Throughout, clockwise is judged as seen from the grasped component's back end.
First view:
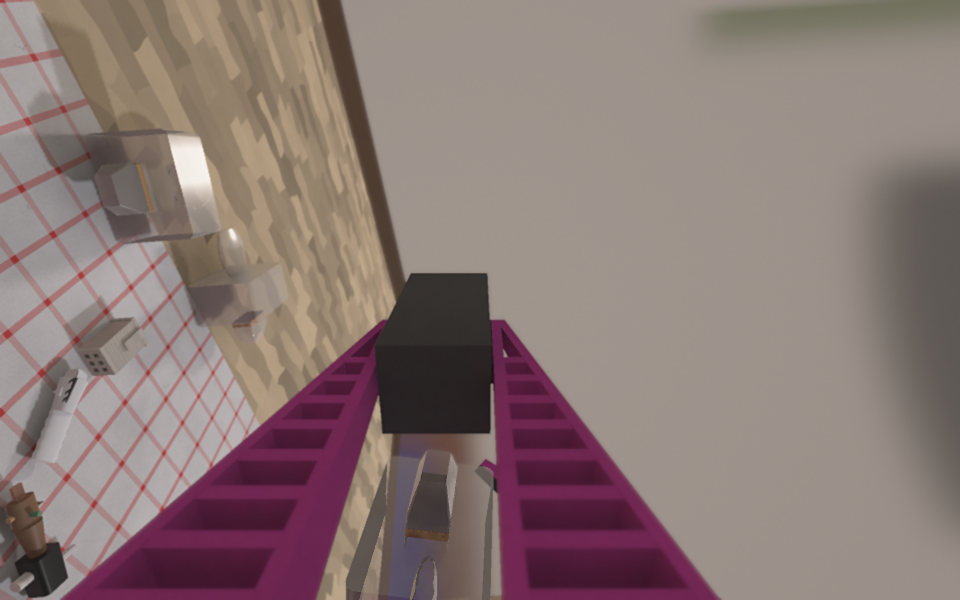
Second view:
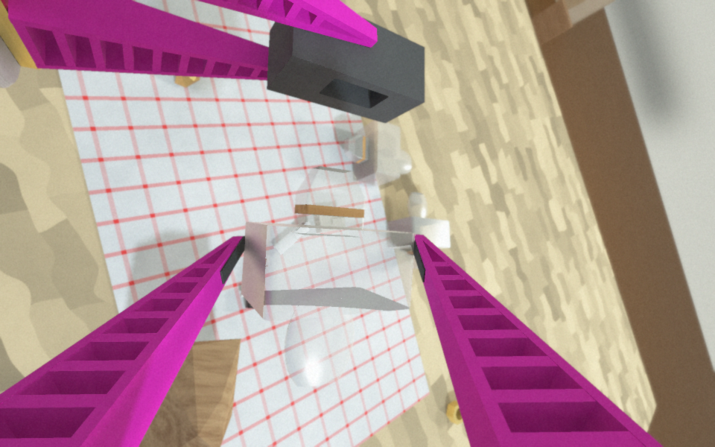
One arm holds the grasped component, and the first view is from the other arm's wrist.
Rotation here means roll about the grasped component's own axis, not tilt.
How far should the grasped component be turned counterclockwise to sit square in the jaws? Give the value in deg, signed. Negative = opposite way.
29.2
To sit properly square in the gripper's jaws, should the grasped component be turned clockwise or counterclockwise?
counterclockwise
